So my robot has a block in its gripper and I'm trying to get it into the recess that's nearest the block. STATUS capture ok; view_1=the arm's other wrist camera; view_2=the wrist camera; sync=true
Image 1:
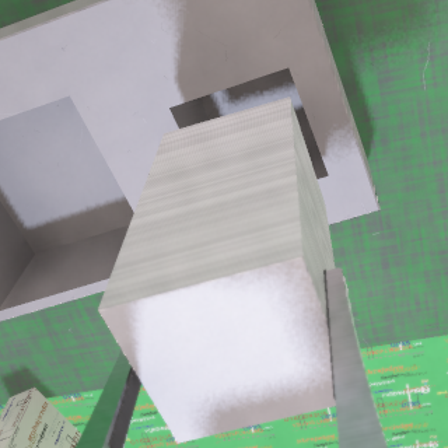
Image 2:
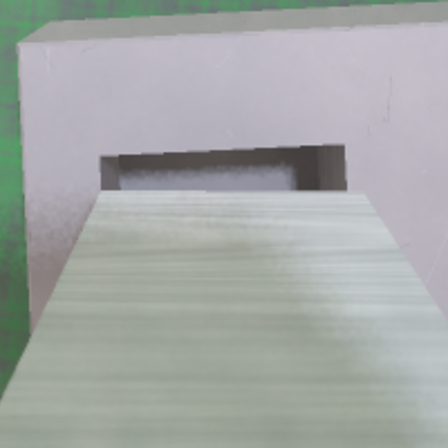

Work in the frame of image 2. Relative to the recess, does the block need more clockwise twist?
No.

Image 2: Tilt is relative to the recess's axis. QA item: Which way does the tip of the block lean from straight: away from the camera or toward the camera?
The tip leans 2° away from the camera.

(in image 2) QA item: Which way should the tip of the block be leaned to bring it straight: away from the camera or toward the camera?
The tip should be leaned 2° toward the camera.
